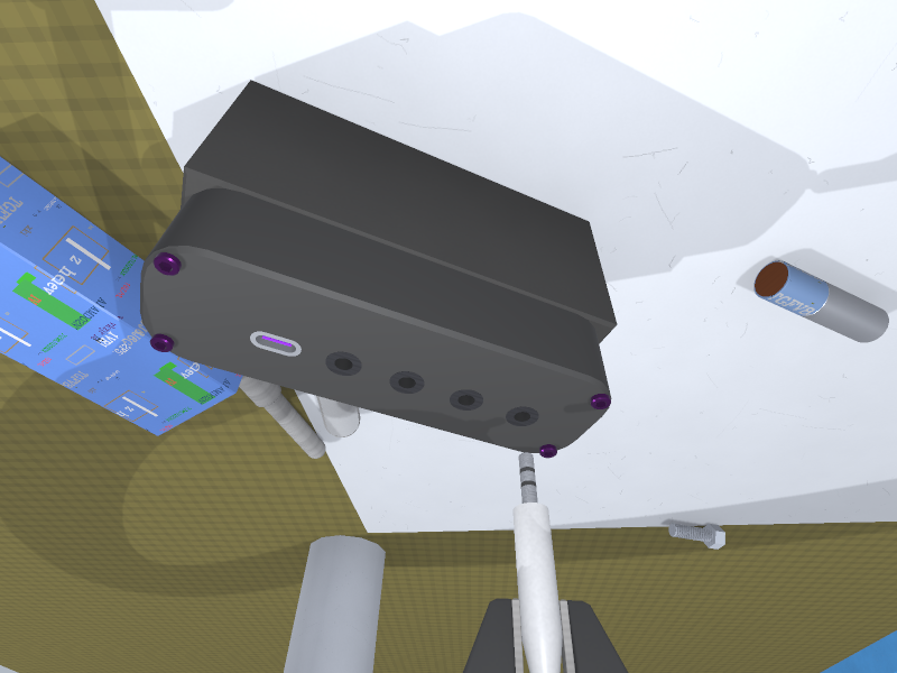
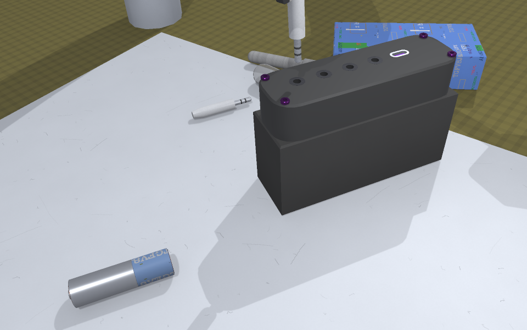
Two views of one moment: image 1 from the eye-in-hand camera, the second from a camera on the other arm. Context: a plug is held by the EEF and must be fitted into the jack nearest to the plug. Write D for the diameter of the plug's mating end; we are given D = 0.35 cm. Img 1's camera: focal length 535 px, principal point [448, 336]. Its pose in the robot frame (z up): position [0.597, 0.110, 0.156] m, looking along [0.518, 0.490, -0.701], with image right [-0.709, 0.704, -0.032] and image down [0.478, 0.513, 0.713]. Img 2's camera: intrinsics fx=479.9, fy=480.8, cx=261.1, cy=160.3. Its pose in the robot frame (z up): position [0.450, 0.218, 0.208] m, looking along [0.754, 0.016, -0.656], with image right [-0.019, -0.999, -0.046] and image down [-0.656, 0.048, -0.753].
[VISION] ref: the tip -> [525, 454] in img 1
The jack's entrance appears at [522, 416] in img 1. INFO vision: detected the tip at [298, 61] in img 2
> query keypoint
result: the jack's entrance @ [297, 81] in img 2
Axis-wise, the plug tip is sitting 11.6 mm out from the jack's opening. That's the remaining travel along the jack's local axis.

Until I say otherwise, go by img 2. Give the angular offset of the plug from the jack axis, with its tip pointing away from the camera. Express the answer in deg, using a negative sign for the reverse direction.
-0.9
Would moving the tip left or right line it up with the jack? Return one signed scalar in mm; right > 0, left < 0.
-1
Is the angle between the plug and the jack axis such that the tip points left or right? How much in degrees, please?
Right, 2.2°
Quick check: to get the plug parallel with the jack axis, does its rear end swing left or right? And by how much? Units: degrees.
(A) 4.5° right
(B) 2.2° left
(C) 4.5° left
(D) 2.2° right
D
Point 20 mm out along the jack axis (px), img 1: [527, 487]
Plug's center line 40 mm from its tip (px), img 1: [542, 641]
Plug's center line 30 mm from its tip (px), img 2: [295, 3]
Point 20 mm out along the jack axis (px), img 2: [297, 46]
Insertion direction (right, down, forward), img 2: [0.05, 0.75, 0.66]
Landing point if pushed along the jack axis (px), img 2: [298, 81]
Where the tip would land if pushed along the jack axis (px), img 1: [522, 415]
